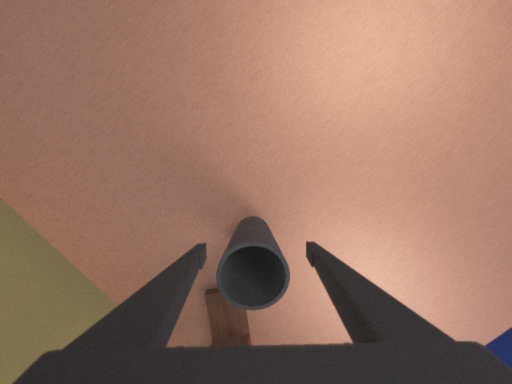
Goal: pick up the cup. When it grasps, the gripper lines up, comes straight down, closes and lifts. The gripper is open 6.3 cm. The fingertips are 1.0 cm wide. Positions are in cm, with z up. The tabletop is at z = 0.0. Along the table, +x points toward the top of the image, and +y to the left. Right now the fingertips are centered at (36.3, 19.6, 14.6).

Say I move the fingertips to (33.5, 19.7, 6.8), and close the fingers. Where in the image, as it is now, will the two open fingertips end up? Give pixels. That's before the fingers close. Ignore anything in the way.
(220, 244) and (285, 243)

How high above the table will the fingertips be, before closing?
6.8 cm

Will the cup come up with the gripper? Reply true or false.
true
